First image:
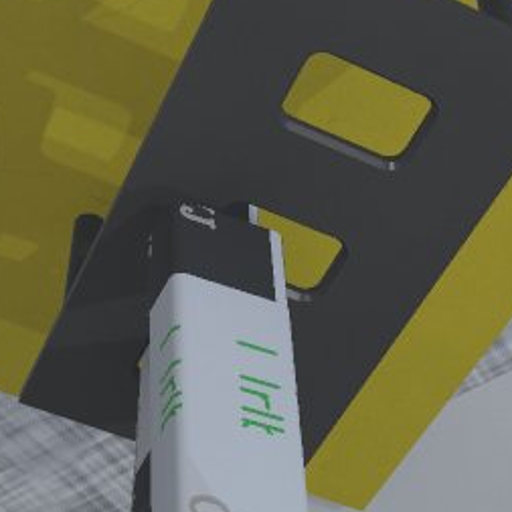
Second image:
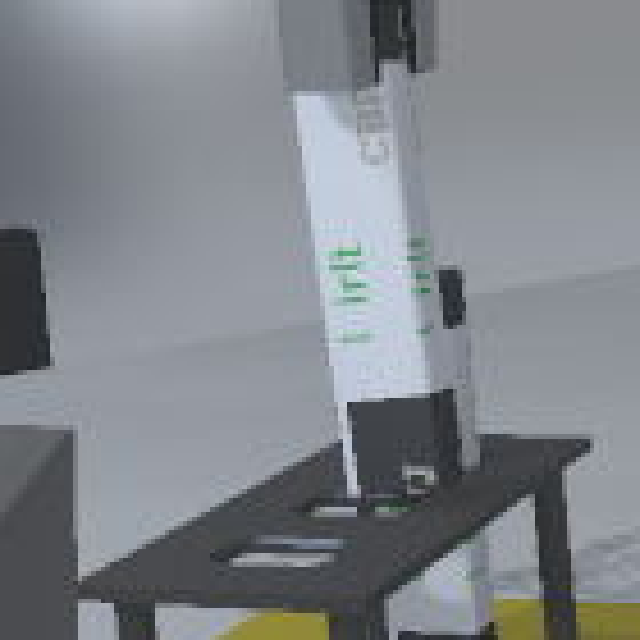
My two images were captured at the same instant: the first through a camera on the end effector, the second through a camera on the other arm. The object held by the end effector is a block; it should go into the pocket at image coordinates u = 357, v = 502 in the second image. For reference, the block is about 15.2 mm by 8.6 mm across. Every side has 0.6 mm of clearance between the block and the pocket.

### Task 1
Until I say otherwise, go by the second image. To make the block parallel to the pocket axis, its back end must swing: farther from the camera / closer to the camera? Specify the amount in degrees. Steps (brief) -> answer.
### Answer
If it were straight, the block would be seen about 76° from end-on
It's seen about 81° from end-on
Its back end leans 81 - 76 = 5° farther from the camera, so its leading end points closer to the camera
Answer: closer, 5 deg
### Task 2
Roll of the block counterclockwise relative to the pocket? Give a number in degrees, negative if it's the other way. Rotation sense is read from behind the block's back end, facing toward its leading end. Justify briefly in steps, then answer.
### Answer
Across its leading end, its midline runs from [359, 490] to [456, 483]
Matched to the pocket, that would run from [359, 490] to [456, 483]
So it's rolled about 0°
Answer: 0
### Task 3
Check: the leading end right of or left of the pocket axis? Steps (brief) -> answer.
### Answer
Leading end at [407, 487], pocket at [357, 502]
Gap along the axis ≈ 2.4 mm
Pushed straight in, it lands at [409, 504]
Its miss has a component of 51.0 px right
Scale that way ≈ 7.22 px/mm
Offset = 51.0 / 7.22 = 7.1 mm
Answer: right
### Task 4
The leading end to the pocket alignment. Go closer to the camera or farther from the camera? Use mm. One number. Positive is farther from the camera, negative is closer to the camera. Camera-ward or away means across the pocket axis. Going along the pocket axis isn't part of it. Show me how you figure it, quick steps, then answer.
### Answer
The second image: leading end at [407, 487], pocket at [357, 502]
The first image: leading end at [215, 239], pocket at [273, 252]
Let g be the gap along the axis, d the offset away from the second image's camera, and s the offset to the right in the second image
s ≈ 7.1 mm
In the second image it looks 1.3 mm out along the axis: 0.97 g + 0.25 d = 1.3
In the first image it looks -1.7 mm out along the axis: 0.6 g + 0.8 d + 0.01 s = -1.7
Solving: g = 2.4 mm, d = -4.0 mm
Answer: +4.0
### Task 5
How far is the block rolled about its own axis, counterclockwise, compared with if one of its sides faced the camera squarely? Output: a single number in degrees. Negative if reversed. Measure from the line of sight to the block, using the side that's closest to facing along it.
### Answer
-28
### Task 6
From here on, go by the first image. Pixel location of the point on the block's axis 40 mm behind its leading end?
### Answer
[229, 493]
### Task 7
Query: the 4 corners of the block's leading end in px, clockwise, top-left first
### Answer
[172, 195], [286, 234], [255, 281], [144, 245]
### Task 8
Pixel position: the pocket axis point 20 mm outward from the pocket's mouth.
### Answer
[276, 355]
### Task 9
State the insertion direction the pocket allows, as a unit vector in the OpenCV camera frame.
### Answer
[-0.03, -0.72, 0.70]
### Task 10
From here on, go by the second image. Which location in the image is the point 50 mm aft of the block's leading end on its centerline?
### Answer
[357, 128]
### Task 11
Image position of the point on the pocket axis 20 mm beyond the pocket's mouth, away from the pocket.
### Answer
[344, 361]
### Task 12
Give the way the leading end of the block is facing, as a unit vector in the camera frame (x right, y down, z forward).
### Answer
[0.14, 0.99, -0.05]
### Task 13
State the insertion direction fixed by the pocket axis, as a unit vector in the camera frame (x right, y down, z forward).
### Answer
[0.09, 0.99, 0.05]
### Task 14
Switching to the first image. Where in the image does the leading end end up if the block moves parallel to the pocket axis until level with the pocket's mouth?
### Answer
[215, 228]
